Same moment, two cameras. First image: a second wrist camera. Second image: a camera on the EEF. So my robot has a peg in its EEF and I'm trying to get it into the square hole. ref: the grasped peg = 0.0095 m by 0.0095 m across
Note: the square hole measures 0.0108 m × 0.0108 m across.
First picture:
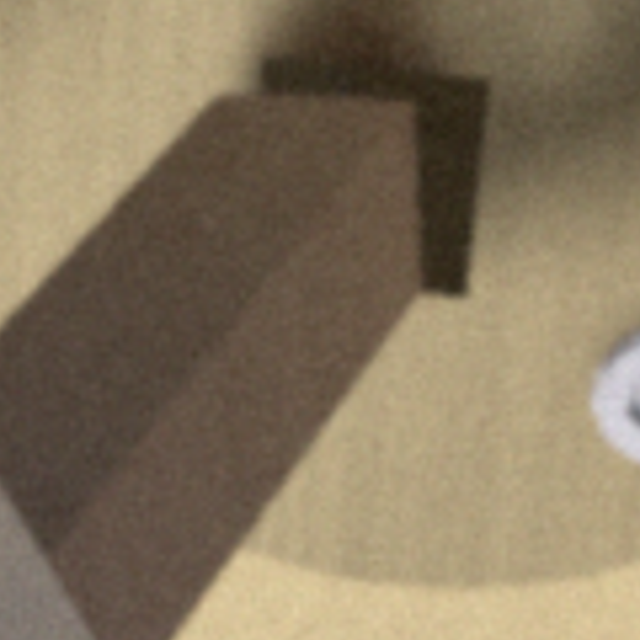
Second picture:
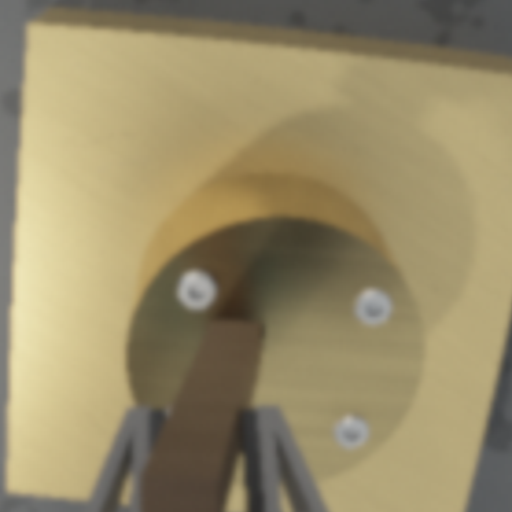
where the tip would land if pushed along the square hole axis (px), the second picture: (235, 339)
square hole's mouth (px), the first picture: (365, 178)
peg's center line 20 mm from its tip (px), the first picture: (164, 383)

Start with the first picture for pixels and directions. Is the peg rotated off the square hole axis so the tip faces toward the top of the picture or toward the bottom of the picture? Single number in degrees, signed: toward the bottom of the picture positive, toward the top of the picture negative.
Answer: -7

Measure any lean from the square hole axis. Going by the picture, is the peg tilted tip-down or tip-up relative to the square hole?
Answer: tip-up
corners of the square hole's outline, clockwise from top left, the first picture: (262, 54), (490, 78), (467, 300), (247, 273)
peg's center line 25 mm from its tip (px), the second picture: (222, 385)

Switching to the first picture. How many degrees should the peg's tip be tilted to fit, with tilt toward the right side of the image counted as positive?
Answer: -8°
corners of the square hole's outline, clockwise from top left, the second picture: (209, 319), (266, 324), (259, 375), (203, 370)
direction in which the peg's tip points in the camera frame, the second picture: [0.17, -0.20, 0.96]

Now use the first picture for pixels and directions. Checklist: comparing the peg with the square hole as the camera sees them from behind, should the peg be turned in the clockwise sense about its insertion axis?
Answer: Yes

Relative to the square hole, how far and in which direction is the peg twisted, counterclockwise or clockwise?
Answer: It's twisted 6° counterclockwise.
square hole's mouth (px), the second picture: (234, 347)
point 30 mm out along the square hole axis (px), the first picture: (228, 399)

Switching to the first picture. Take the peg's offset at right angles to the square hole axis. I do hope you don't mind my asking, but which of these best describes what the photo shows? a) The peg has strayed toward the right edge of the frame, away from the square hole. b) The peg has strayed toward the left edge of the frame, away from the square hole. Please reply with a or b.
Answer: b

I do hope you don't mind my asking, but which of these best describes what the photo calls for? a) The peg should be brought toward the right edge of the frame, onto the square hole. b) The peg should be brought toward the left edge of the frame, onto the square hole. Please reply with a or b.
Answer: a
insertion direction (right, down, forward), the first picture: [0.28, -0.45, 0.85]
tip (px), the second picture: (235, 345)
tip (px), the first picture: (319, 192)
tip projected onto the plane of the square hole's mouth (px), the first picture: (330, 175)
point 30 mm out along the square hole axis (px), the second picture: (239, 421)
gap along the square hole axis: 3 mm

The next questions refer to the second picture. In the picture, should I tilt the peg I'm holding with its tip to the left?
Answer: Yes

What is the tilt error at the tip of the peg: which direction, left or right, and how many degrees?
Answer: Right, 6°

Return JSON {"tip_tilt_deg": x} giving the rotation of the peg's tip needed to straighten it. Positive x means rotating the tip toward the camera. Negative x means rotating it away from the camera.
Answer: {"tip_tilt_deg": 9}

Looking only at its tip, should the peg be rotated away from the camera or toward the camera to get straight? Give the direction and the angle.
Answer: Toward the camera, 9°
